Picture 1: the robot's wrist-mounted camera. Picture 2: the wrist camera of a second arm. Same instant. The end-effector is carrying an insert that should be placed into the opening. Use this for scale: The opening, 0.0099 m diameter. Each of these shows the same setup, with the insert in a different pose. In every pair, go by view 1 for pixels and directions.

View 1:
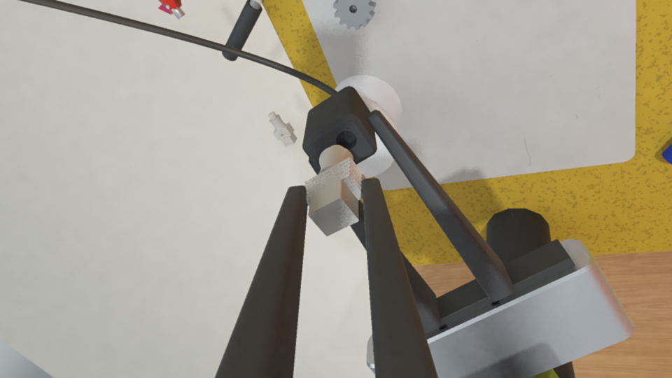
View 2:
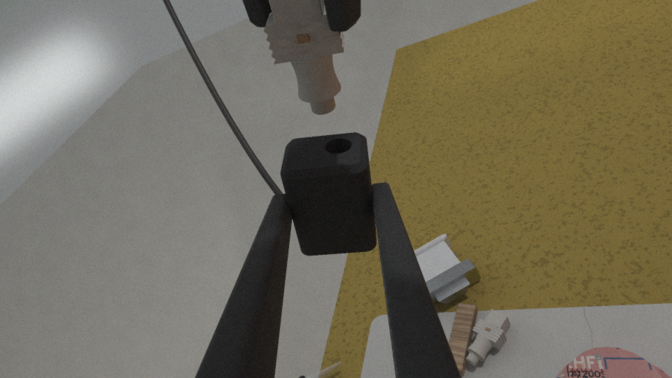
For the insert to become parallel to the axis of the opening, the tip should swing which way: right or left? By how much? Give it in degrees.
Left, 1°
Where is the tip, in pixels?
(336,152)
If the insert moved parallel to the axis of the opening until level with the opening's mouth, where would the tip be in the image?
(337,139)

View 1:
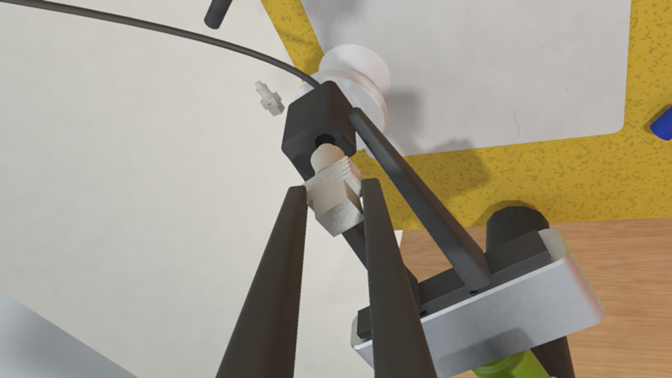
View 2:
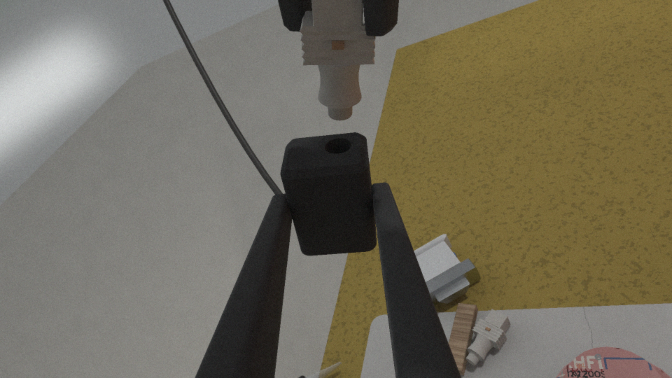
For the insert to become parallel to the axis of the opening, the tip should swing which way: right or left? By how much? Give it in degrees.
Right, 7°
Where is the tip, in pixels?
(326,151)
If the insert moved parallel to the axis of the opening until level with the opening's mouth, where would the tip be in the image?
(326,137)
